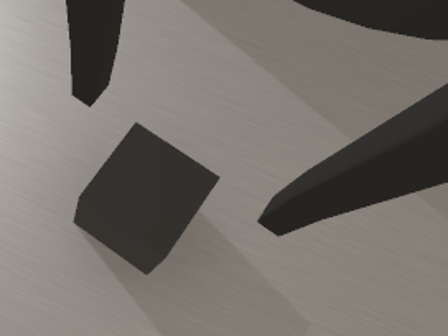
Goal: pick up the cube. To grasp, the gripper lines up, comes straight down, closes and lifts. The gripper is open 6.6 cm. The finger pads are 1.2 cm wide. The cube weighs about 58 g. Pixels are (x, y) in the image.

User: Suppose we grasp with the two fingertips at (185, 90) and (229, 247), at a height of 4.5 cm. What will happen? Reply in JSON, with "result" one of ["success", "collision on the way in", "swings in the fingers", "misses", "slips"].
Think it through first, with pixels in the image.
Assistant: Way in: clear.
Between the pads: nothing. They close 0.5 cm short of it.
Answer: {"result": "misses"}
